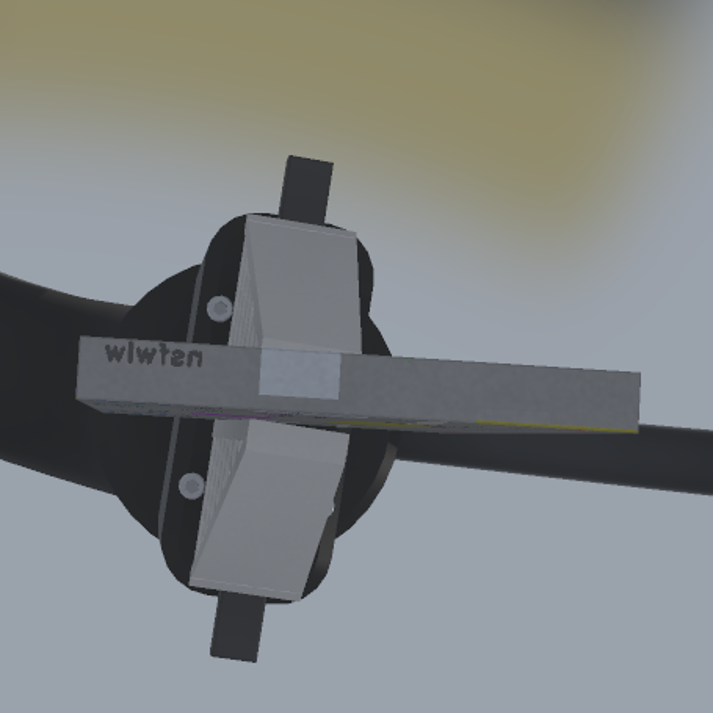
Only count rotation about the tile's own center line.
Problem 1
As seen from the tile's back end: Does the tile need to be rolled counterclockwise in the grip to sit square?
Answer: Yes

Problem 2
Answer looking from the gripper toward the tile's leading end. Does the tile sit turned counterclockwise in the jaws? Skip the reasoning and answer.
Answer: No

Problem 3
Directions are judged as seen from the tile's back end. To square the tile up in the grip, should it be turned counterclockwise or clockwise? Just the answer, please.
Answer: Counterclockwise

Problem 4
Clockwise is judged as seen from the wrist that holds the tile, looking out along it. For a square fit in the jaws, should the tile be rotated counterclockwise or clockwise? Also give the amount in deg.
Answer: Counterclockwise, 5°
